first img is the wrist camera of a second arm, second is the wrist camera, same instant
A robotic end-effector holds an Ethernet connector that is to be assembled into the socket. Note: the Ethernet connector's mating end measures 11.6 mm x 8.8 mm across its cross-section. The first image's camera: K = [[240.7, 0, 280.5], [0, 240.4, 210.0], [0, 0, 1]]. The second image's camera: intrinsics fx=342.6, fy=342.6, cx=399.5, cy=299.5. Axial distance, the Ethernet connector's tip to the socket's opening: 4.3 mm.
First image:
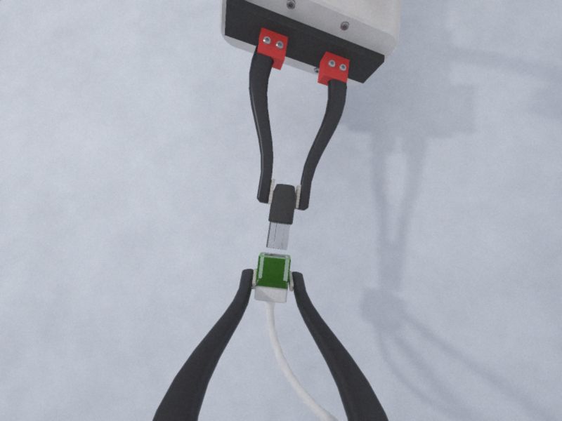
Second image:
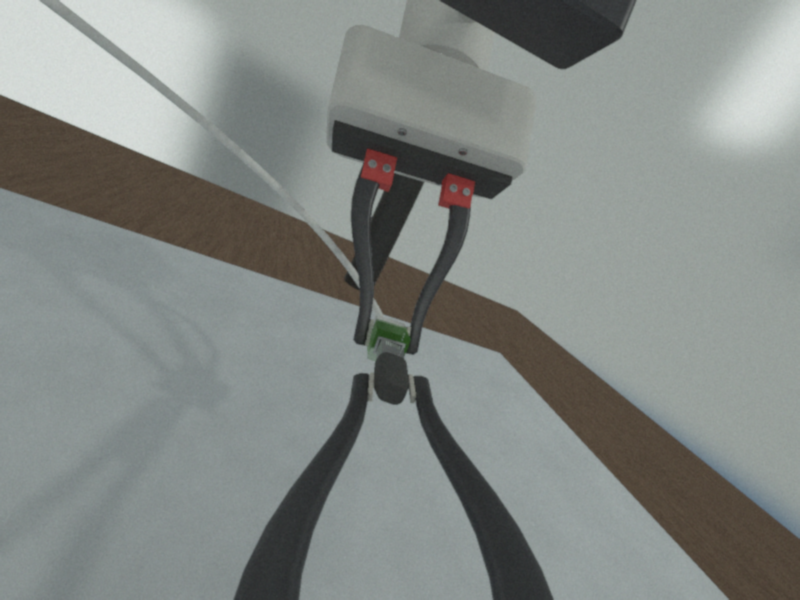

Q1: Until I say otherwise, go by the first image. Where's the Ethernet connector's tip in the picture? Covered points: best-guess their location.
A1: [276, 248]
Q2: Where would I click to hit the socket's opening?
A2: [275, 255]
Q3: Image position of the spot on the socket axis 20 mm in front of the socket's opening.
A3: [278, 221]
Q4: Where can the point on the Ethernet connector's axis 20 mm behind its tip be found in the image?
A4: [281, 214]
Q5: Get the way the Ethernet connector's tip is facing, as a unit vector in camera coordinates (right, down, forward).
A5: [-0.14, 0.98, -0.15]
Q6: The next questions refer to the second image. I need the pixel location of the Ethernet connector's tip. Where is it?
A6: [390, 348]
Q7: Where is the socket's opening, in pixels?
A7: [389, 348]
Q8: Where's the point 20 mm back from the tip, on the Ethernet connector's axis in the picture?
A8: [390, 370]
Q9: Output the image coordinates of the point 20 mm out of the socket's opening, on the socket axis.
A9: [392, 365]
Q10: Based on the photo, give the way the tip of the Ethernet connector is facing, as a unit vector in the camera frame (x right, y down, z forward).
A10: [-0.04, -0.35, 0.94]
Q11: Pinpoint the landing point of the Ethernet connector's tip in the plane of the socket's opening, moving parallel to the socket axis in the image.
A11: [389, 345]
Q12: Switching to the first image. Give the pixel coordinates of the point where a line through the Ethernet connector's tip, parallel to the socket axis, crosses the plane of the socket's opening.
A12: [275, 256]
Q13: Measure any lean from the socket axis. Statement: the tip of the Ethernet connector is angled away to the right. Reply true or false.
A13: false
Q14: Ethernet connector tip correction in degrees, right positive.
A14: 2
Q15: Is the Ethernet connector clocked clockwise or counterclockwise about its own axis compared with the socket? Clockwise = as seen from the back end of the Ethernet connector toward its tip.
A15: clockwise
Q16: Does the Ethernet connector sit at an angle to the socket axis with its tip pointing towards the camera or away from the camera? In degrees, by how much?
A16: 7 degrees towards
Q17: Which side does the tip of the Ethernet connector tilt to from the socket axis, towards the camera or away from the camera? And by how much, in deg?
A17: 7 degrees towards
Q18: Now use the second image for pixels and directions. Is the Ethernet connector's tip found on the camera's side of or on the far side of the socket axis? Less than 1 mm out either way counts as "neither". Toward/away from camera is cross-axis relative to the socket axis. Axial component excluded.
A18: camera's side
